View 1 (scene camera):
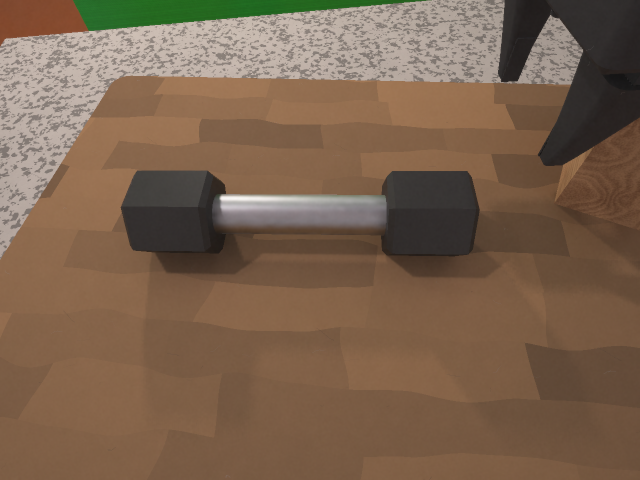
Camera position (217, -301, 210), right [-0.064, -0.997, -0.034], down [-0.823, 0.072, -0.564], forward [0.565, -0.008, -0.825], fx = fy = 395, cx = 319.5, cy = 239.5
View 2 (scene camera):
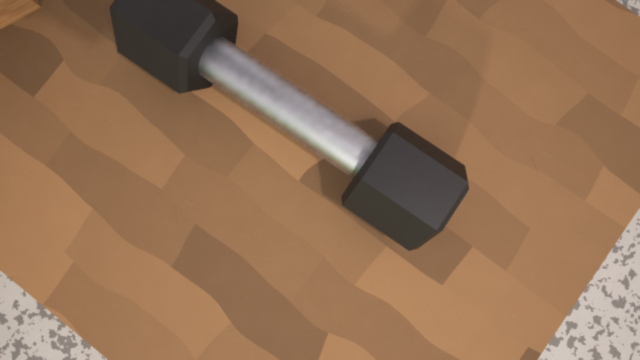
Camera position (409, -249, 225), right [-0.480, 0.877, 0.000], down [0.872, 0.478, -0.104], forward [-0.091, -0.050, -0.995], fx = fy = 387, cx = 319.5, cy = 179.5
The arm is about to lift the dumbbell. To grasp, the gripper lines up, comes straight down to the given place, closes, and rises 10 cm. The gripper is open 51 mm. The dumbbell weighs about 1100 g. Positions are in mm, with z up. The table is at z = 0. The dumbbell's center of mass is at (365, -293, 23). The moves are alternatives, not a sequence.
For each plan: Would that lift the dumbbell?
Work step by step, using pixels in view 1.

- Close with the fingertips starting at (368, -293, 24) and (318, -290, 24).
Open fingertips: (300, 209) and (299, 284)
Their height above the table: 24 mm
Way in: a finger hits the dumbbell at (292, 197).
Answer: No

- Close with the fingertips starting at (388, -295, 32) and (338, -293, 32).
Open fingertips: (301, 175) and (301, 243)
Their height above the table: 32 mm
Way in: clear.
The fingers overlap it by 3 mm from their tips.
They meet a corner or a slope.
That's too steep for friction to hold.
Answer: No
